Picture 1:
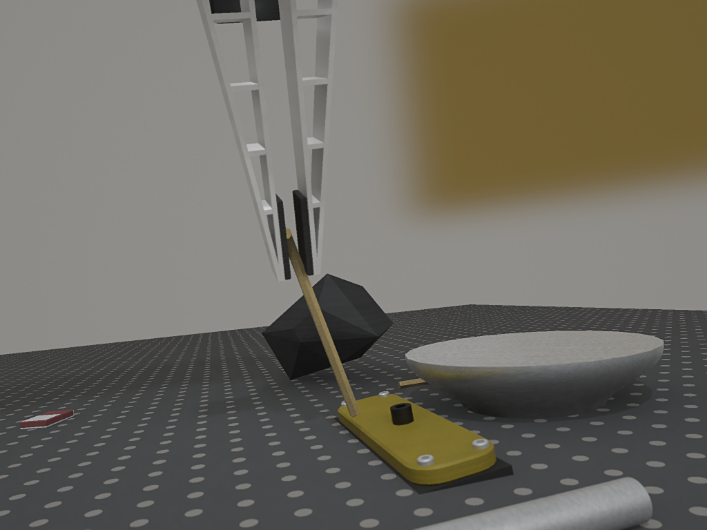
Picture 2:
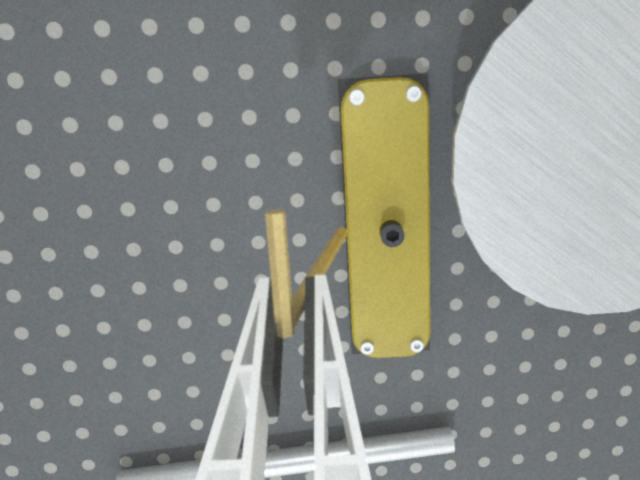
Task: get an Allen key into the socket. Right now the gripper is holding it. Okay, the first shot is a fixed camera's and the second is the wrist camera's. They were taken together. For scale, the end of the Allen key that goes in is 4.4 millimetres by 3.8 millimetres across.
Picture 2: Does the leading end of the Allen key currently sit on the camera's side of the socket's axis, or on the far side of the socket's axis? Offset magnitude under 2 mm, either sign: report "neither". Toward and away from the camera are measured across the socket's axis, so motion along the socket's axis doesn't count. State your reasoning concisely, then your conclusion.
Picture 2: leading end at (341, 232), socket at (392, 236)
Picture 1: leading end at (355, 414), socket at (400, 406)
Let g be the gap along the axis, d the offset away from picture 2's camera, and s the offset to the right in picture 2
s ≈ -17.2 mm
In picture 2 it looks -7.3 mm out along the axis: 0.31 g + 0.94 d + 0.13 s = -7.3
In picture 1 it looks -0.3 mm out along the axis: 0.97 g - 0.22 d + 0.12 s = -0.3
Solving: g = 0.6 mm, d = -5.6 mm
=> camera's side
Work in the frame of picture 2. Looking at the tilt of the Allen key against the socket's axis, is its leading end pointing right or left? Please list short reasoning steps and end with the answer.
Leading end at (341, 232)
50 mm back along its center line: (310, 284)
If it were straight, that would be at (345, 284)
The difference has a component of 34.2 px left
At about 3.72 px/mm, that's 34.2 / 3.72 = 9.2 mm
Its rear end leans asin(9.2 / 50) = 11° that way, so its leading end points right
=> right
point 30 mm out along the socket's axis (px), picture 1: (386, 331)
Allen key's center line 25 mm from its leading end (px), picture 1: (332, 355)
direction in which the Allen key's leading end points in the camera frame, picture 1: [0.36, 0.93, 0.04]
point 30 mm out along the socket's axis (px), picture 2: (403, 264)
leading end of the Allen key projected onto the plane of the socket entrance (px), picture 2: (341, 231)
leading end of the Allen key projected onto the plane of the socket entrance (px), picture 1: (355, 416)
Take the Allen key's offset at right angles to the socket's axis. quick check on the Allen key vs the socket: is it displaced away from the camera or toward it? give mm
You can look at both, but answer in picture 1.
toward the camera, 2.4 mm
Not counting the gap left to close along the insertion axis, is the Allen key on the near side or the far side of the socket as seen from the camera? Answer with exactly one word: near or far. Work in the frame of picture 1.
near
